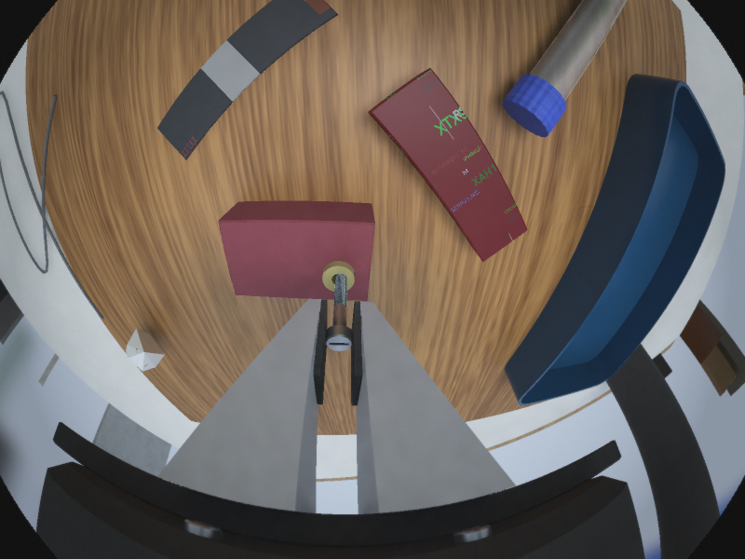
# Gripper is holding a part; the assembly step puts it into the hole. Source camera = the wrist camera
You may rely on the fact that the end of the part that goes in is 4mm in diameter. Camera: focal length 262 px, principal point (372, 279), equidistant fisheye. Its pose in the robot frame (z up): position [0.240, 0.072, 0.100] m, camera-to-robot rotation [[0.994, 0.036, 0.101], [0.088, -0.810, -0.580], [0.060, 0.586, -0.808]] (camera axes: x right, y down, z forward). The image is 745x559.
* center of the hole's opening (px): (338, 279)
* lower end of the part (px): (341, 277)
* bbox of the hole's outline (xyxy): [331, 274, 345, 285]
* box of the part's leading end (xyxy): [335, 273, 347, 282]
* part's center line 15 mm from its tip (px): (340, 309)
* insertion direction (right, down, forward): [-0.06, -0.59, 0.81]
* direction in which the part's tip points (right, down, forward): [-0.06, -0.64, 0.76]
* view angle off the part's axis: 40°
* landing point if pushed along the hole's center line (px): (341, 272)
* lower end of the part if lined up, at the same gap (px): (338, 284)
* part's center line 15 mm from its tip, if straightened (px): (339, 307)
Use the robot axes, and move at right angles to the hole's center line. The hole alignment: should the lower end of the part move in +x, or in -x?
-x
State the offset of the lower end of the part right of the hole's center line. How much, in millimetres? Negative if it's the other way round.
1.0
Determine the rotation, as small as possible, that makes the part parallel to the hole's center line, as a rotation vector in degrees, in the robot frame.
[-4, -1, 0]
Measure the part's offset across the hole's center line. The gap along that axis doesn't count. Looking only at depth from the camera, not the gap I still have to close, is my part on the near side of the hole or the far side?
It's on the near side.
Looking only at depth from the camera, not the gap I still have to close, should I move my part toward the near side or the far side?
Toward the far side.
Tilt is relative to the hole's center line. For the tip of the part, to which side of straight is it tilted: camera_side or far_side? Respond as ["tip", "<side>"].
["tip", "camera_side"]
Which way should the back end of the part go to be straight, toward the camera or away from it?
Toward the camera, by 4°.
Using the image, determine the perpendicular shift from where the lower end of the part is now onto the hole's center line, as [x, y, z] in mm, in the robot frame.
[-1.1, -3.1, 0.0]
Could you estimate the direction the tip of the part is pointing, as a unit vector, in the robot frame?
[-0.01, 0.07, -1.00]
